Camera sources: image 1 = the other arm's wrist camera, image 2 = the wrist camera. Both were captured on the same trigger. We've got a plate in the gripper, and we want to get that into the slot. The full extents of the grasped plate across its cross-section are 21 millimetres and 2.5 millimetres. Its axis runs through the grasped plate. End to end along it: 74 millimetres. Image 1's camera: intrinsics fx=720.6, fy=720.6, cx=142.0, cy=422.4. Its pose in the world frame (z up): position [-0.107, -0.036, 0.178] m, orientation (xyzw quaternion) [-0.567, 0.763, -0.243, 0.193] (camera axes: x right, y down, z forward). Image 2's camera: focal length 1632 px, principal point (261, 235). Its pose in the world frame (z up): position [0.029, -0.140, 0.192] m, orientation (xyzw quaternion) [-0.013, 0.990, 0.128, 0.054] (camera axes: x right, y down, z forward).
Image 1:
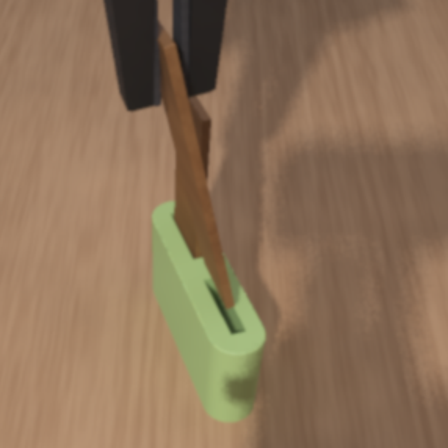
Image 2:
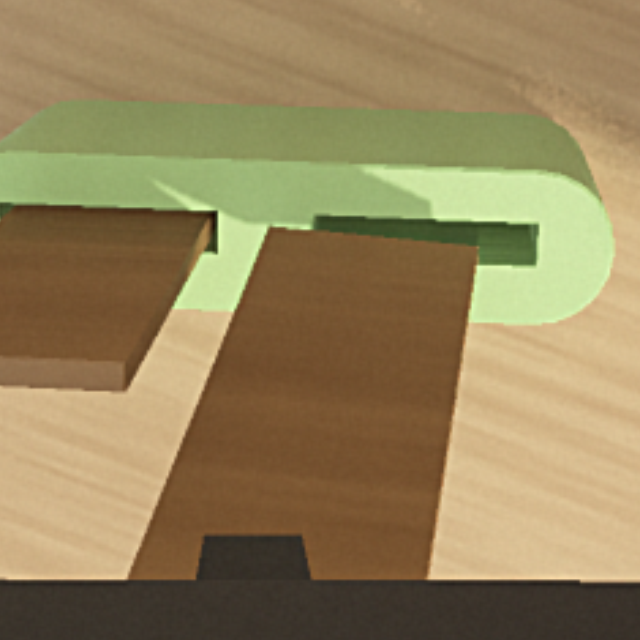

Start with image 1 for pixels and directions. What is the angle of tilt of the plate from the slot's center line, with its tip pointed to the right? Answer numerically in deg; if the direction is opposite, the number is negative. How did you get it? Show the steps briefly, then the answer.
Tip at (219, 285)
50 mm back along its center line: (181, 129)
If it were straight, that would be at (234, 123)
The difference has a component of 52.1 px to the left
At about 4.32 px/mm, that's 52.1 / 4.32 = 12.1 mm
Its tail end leans asin(12.1 / 50) = 14° that way, so its tip points to the right
Final answer: 14

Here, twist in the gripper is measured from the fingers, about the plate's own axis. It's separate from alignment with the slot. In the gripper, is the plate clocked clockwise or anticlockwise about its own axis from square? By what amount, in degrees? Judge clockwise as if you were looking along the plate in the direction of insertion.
Clockwise, 2°

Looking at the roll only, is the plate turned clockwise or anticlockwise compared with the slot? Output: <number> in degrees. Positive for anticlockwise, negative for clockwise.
-2

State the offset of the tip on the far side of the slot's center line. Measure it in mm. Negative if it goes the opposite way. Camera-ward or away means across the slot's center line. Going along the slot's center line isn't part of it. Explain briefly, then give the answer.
Image 1: tip at (219, 285), slot at (224, 304)
Image 2: tip at (372, 246), slot at (422, 240)
Let g be the gap along the axis, d the offset away from image 1's camera, and s the offset to the right in image 1
s ≈ -1.9 mm
In image 1 it looks 5.5 mm out along the axis: 0.72 g + 0.7 d = 5.5
In image 2 it looks -5.0 mm across the axis (right is positive): -0.92 d + 0.39 s = -5.0
Solving: g = 3.1 mm, d = 4.6 mm
Final answer: 4.6
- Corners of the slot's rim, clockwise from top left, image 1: (203, 280), (218, 276), (246, 331), (231, 334)
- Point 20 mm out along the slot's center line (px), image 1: (229, 250)
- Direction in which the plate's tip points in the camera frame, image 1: [0.26, 0.58, 0.77]
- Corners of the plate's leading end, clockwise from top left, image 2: (269, 224), (478, 245), (477, 267), (268, 246)
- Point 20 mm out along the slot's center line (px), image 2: (419, 298)
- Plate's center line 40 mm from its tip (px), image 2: (306, 485)
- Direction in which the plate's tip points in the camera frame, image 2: [0.19, -0.46, 0.87]
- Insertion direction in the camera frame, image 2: [0.11, -0.25, 0.96]
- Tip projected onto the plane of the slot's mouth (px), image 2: (373, 237)
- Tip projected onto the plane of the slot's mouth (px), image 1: (218, 293)

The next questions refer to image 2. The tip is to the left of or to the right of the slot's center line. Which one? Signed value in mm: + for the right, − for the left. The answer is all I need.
-5.0
